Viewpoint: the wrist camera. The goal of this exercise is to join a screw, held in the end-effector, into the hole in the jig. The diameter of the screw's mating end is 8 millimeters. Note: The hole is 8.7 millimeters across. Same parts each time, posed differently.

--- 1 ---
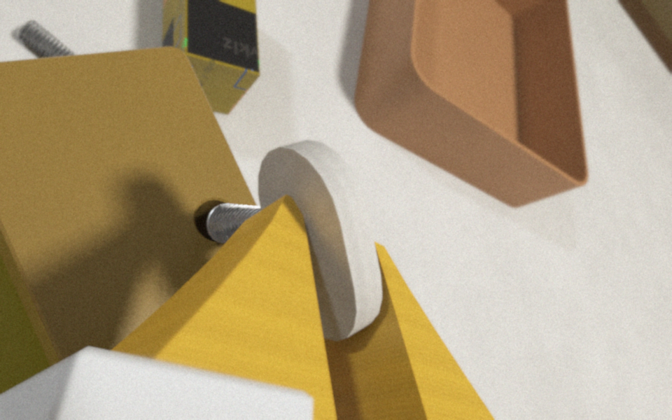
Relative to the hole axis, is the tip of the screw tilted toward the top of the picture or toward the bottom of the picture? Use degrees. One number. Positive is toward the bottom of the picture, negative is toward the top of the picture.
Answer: -19
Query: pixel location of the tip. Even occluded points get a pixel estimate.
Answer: (225, 223)
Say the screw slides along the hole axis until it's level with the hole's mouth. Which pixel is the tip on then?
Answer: (221, 226)
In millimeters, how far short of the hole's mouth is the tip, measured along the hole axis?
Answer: 2.3 mm

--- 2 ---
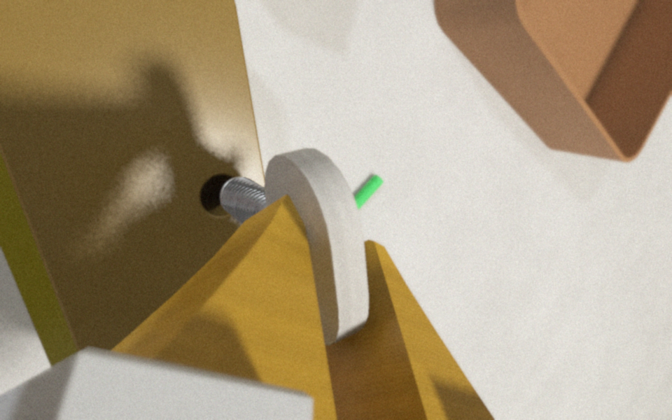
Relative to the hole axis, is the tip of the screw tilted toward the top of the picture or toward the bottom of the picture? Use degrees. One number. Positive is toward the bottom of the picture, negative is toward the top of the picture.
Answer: 0
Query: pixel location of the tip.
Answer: (238, 195)
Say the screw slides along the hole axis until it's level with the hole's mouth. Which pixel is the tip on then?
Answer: (232, 190)
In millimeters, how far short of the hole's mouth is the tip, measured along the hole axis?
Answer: 4.0 mm

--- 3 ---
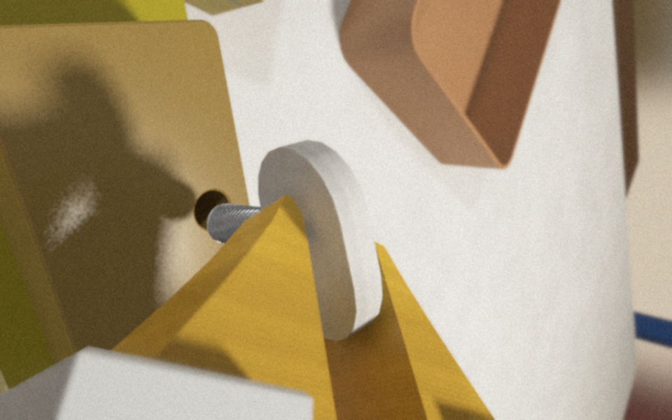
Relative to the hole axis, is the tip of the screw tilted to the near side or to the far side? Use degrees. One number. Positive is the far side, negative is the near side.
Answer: +10
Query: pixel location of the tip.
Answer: (225, 223)
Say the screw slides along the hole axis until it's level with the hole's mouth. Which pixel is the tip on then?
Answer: (196, 215)
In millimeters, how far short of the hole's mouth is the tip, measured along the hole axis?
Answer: 10.7 mm

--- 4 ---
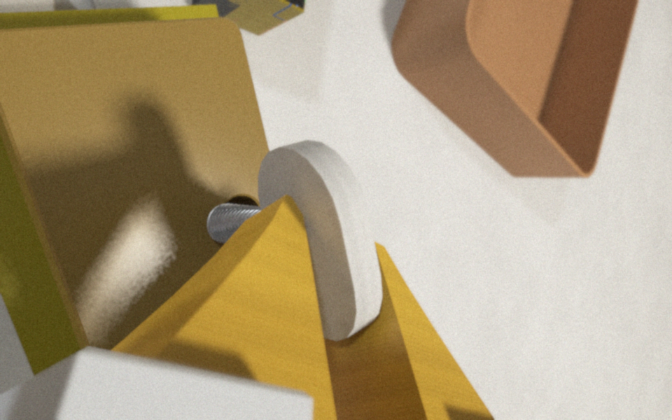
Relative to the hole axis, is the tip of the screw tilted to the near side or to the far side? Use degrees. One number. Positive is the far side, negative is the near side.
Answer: 0
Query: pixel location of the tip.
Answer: (225, 223)
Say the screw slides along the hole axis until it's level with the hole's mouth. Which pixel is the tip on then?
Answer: (222, 222)
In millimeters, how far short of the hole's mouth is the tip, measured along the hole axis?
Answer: 1.1 mm

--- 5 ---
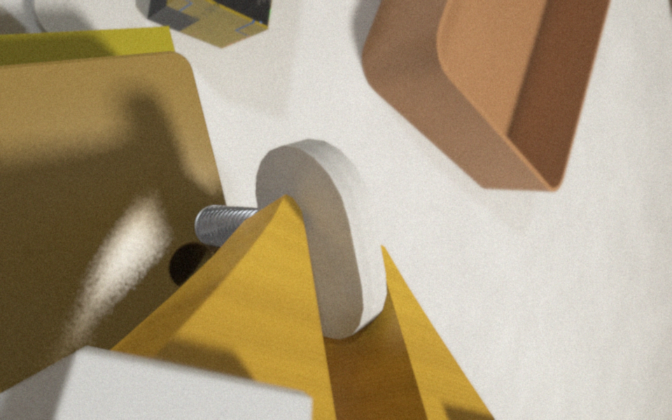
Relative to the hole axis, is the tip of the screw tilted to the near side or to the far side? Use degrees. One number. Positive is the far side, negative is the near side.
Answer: -1
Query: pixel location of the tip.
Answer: (212, 225)
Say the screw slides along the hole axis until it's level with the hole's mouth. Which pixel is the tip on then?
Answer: (212, 224)
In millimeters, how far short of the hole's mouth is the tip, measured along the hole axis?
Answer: 0.3 mm

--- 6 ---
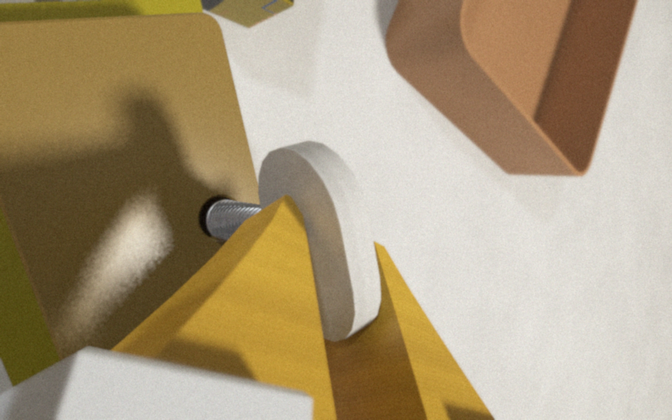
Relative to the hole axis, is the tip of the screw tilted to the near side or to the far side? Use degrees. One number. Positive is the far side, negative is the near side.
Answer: 0
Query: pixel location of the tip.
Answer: (224, 219)
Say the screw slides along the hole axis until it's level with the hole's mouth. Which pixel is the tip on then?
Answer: (220, 218)
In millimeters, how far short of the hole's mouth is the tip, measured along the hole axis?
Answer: 1.9 mm

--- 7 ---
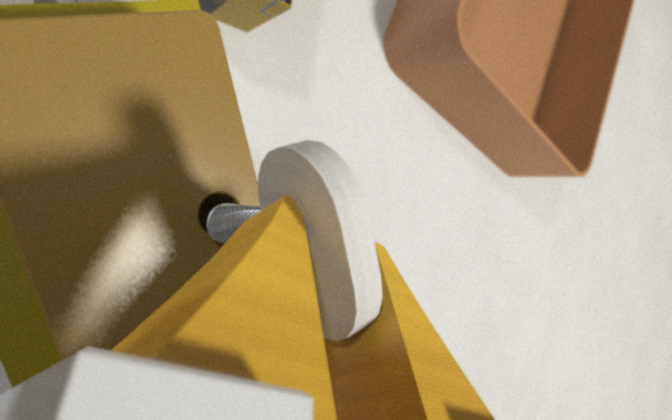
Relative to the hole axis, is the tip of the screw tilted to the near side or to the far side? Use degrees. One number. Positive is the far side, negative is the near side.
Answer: 0
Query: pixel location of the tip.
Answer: (225, 223)
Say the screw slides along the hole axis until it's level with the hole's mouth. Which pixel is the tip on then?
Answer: (221, 222)
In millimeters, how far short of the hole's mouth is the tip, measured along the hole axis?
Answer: 1.9 mm

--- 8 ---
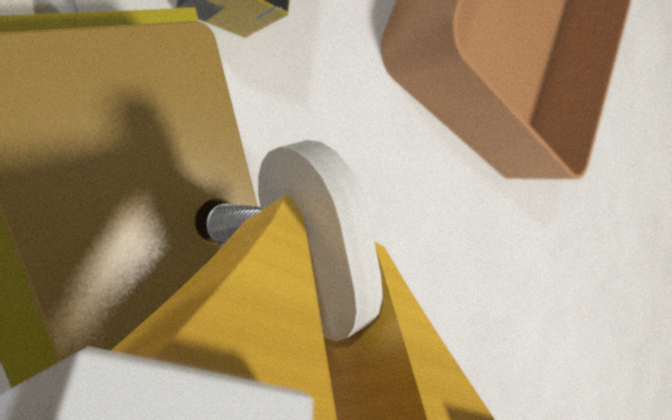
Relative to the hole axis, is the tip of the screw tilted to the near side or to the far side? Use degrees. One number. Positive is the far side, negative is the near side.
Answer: 0
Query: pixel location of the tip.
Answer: (225, 223)
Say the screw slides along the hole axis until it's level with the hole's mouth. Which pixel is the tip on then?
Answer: (217, 221)
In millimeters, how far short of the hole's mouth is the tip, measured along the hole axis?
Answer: 3.9 mm
